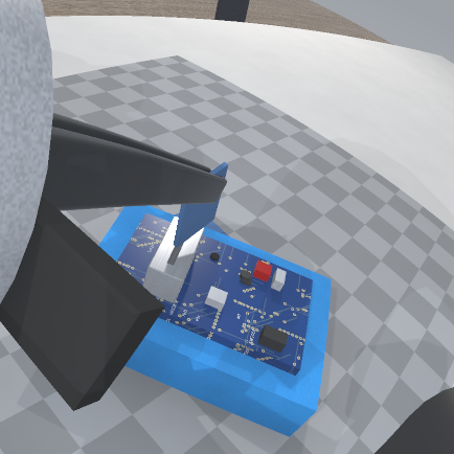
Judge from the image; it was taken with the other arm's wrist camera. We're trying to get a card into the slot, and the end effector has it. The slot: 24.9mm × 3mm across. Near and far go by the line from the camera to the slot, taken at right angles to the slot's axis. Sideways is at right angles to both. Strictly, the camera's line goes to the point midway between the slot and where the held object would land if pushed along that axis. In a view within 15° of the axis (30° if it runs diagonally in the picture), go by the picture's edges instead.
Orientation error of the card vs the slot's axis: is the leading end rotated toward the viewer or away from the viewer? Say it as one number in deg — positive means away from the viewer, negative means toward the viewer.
11
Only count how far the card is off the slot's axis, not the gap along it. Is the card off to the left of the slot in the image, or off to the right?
It's off to the right.
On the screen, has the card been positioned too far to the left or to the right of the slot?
It has been positioned too far to the right.
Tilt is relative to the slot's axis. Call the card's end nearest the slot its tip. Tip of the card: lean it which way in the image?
Left
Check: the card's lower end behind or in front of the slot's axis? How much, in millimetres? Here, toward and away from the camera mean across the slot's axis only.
Behind, 5.2 mm
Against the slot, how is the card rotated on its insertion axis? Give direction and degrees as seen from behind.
Clockwise 25°
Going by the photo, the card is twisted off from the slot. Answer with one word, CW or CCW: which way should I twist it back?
CCW
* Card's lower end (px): (194, 231)
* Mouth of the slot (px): (178, 245)
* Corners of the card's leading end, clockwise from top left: (172, 245), (210, 216), (214, 219), (176, 248)
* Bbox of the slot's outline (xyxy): [166, 227, 189, 265]
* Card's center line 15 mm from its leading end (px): (200, 207)
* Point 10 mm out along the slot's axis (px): (184, 227)
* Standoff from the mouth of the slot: 5.7 mm
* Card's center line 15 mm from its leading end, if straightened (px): (203, 203)
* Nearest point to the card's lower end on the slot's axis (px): (181, 235)
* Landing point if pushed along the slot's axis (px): (190, 241)
